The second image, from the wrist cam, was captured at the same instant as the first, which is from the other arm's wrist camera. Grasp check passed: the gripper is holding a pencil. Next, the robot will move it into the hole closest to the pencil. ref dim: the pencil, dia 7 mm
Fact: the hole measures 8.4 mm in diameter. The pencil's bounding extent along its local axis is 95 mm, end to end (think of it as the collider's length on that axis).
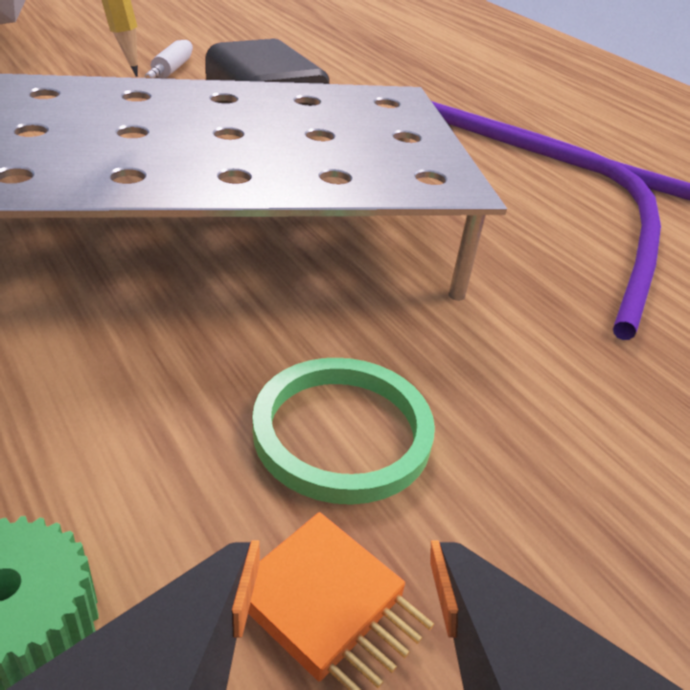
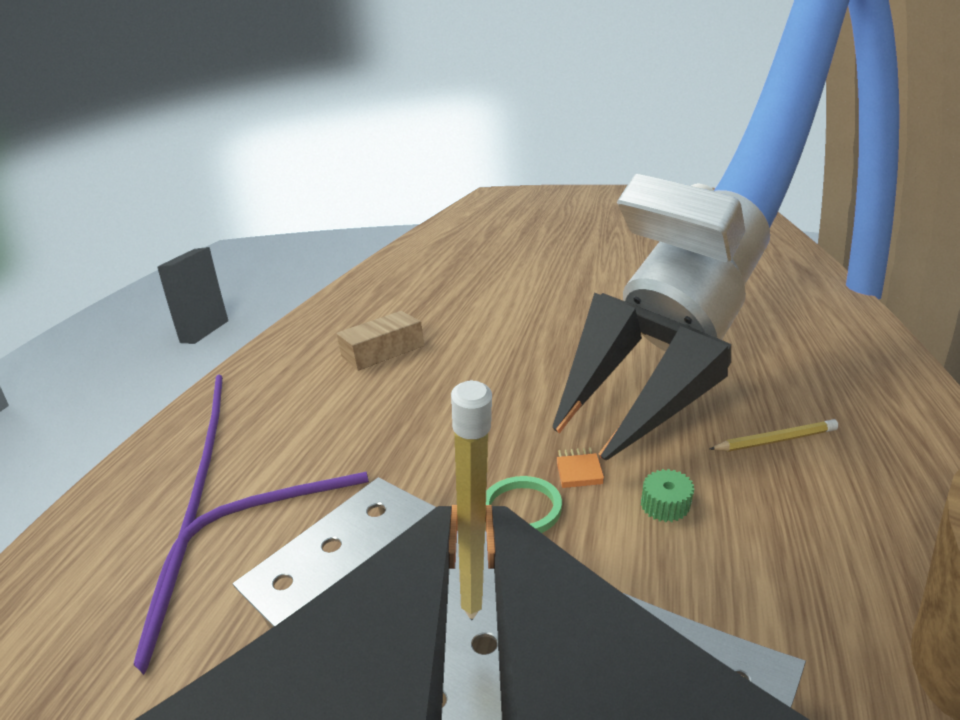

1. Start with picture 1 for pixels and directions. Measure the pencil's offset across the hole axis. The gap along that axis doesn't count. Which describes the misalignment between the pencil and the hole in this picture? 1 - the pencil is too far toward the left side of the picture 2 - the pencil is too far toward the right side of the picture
2

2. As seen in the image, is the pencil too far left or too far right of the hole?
Too far right

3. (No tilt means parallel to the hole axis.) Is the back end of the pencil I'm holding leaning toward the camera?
No.

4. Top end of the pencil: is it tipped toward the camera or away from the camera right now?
away

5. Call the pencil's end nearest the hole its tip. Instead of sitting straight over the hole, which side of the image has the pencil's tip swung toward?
Right

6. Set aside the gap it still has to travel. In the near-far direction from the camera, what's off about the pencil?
It's too far from the camera.
